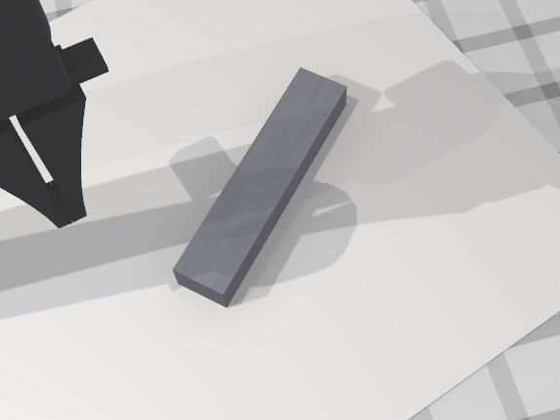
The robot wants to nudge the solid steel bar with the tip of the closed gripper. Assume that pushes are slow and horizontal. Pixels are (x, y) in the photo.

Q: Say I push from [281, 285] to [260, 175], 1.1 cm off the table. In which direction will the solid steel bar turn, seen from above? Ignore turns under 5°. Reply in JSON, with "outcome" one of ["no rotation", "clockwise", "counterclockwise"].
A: {"outcome": "clockwise"}
